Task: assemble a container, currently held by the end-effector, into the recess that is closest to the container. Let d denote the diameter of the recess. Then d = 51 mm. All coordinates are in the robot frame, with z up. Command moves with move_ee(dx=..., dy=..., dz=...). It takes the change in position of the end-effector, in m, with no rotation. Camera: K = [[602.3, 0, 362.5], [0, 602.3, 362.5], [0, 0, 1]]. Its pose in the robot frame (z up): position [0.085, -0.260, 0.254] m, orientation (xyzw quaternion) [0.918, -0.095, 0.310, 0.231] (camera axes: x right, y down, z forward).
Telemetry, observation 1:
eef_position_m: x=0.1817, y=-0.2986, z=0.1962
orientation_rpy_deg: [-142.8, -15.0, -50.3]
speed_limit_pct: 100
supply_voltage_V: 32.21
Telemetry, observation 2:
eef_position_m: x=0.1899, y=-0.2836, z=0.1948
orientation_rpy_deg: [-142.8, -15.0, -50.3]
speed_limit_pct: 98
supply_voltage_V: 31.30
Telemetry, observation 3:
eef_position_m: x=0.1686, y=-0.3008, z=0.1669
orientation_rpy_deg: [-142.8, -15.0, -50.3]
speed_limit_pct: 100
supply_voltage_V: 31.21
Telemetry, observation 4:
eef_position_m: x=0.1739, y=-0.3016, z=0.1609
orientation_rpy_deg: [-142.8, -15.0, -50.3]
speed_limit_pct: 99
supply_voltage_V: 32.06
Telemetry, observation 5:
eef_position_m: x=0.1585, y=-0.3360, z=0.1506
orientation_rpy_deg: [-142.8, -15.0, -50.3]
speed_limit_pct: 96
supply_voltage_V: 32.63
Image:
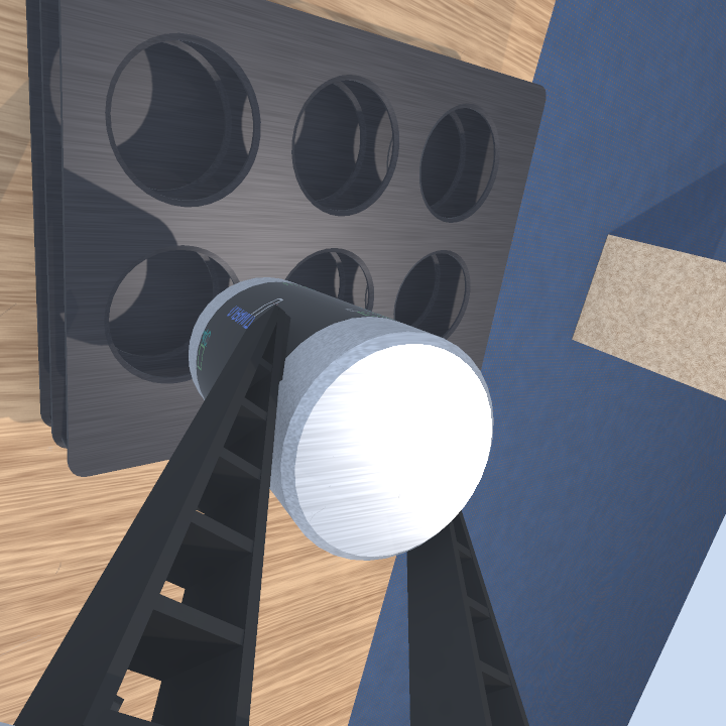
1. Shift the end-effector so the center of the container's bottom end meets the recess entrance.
move_ee(dx=-0.0087, dy=-0.0019, dz=-0.0491)
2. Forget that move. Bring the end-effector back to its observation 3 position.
move_ee(dx=0.0101, dy=0.0352, dz=0.0163)
